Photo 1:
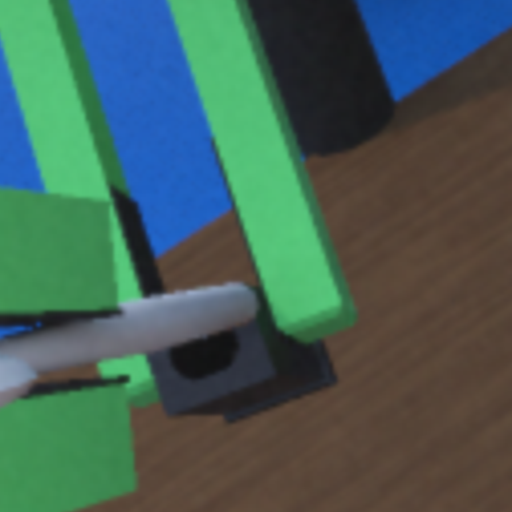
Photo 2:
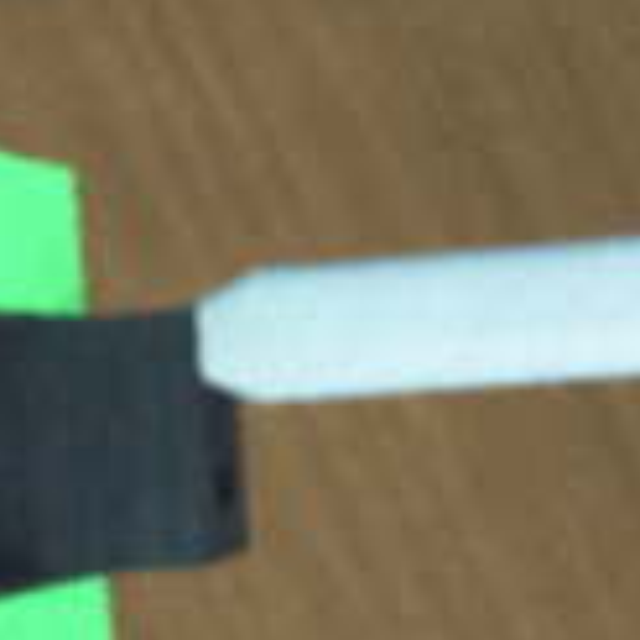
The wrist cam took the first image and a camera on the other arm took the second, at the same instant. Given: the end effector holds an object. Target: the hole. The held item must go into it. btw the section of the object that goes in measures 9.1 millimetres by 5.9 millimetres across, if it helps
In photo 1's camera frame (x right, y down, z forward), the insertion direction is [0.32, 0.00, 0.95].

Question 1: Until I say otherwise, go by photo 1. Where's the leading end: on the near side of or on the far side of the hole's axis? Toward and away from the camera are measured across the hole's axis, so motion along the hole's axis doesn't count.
near side

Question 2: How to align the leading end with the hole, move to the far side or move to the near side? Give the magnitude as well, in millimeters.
3.3 mm to the far side

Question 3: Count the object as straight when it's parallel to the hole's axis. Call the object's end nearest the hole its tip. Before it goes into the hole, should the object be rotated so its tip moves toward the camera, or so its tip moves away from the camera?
It should be rotated so its tip moves toward the camera.

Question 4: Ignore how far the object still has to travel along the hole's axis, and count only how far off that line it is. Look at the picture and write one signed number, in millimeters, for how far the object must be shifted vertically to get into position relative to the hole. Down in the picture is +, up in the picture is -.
+7.5 mm

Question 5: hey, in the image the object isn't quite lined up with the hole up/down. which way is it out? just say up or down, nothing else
up

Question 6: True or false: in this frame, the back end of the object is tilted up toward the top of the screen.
False

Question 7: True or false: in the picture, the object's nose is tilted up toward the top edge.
True

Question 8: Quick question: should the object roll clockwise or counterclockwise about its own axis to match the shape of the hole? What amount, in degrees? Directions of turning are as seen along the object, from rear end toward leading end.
16° counterclockwise

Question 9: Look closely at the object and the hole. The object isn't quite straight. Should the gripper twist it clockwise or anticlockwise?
anticlockwise

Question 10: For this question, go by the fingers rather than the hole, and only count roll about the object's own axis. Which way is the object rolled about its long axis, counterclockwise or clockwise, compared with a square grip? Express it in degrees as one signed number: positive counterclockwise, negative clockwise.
0
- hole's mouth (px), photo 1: (203, 350)
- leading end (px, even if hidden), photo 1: (233, 304)
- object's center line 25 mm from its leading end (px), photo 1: (188, 314)
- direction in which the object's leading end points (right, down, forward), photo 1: [0.29, -0.12, 0.95]
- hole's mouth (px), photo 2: (220, 435)
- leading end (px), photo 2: (202, 340)
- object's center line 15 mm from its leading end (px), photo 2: (421, 322)
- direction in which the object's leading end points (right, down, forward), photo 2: [-0.98, 0.06, 0.18]
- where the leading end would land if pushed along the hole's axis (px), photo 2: (197, 341)
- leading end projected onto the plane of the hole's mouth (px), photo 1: (233, 304)
